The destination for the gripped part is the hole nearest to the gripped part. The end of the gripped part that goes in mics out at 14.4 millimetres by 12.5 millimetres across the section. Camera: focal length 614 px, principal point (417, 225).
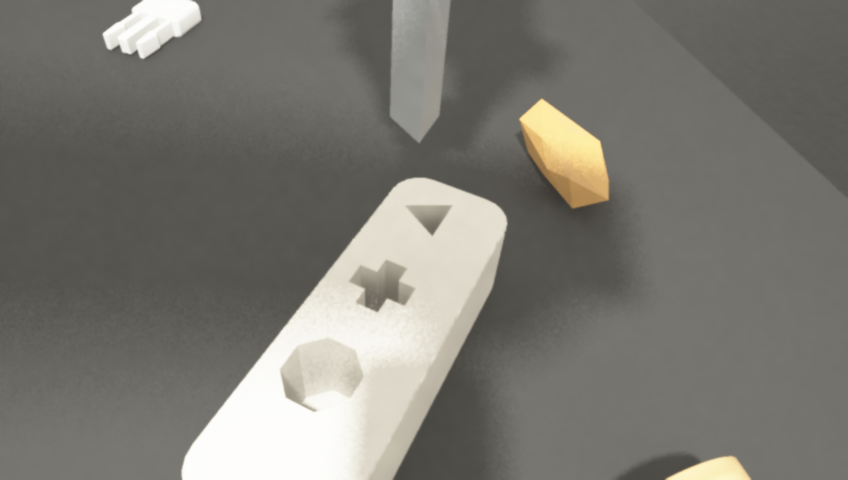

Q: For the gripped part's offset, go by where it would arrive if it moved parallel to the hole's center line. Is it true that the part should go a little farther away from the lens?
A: No

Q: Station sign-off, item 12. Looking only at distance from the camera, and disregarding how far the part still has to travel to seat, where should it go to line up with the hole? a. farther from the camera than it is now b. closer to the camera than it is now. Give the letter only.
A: b

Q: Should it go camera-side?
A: Yes.

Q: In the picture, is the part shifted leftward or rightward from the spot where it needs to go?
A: It's shifted leftward.
